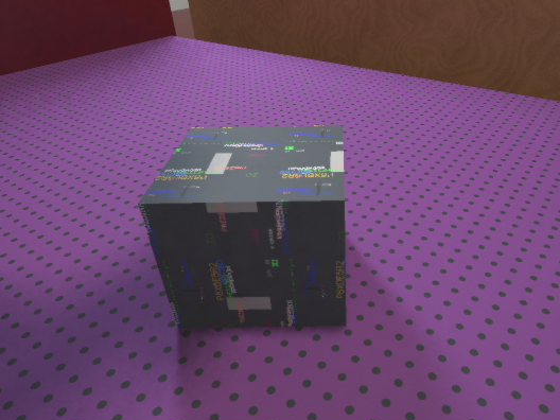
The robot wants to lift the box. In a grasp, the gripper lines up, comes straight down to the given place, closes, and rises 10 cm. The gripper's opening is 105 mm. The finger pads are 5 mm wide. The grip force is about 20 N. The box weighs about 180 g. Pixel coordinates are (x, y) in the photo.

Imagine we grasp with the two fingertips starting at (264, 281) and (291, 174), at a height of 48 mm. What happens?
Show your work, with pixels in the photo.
Way in: clear.
The fingers overlap it by 37 mm from their tips.
Width at the pads: 87 mm
Once gripped, the pads press on it head-on.
Weight: about 180 g
Center of mass: (264, 221), 11 mm horizontally from the middle of where it's gripped
The pads can hold that.
Answer: It's held firmly, and lifts cleanly.
